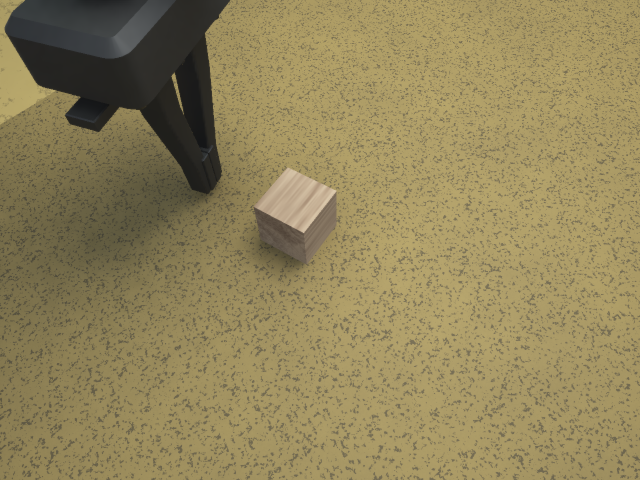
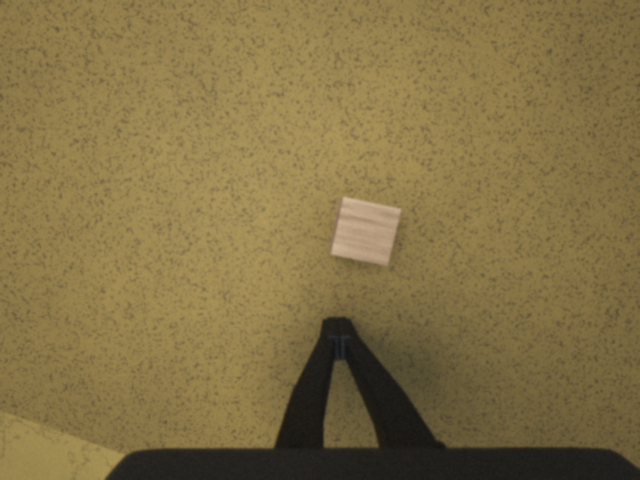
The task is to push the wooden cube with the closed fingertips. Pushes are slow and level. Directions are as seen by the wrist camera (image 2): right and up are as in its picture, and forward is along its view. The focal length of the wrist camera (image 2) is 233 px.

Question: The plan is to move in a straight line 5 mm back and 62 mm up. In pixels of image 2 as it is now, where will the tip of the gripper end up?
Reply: (337, 239)

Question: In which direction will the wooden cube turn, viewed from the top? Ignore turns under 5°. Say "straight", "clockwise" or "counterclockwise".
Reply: clockwise
